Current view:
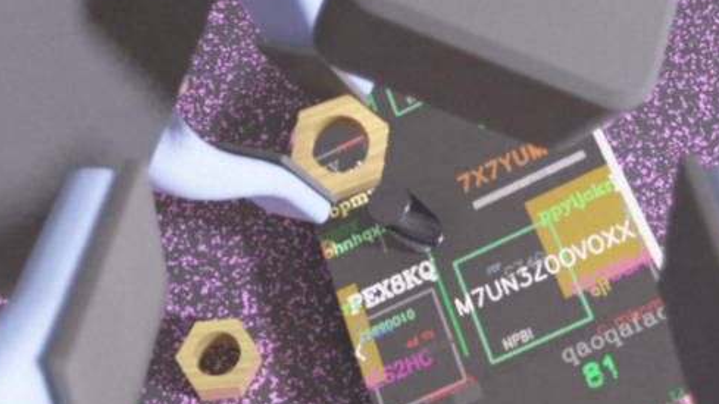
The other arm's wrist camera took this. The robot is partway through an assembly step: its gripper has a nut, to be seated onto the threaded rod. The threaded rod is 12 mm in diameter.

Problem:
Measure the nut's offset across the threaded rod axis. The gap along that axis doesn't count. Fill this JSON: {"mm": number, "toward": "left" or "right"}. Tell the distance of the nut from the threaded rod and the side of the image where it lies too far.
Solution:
{"mm": 0.8, "toward": "right"}
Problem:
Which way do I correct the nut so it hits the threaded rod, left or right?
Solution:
left
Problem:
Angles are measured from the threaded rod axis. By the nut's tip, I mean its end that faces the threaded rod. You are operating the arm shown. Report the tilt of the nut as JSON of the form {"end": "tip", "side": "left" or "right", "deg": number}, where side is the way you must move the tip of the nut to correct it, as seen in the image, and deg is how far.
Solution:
{"end": "tip", "side": "right", "deg": 22}
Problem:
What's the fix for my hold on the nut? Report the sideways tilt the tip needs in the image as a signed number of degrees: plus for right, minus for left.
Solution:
22°
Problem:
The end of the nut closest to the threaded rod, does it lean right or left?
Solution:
It leans left.
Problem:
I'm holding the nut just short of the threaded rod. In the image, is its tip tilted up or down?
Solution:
Up
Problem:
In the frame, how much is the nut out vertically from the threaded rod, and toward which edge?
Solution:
0.8 mm, toward the top edge
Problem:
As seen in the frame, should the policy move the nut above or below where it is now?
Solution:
Below
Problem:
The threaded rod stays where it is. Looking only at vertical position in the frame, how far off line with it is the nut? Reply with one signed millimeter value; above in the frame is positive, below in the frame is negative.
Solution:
+0.8 mm
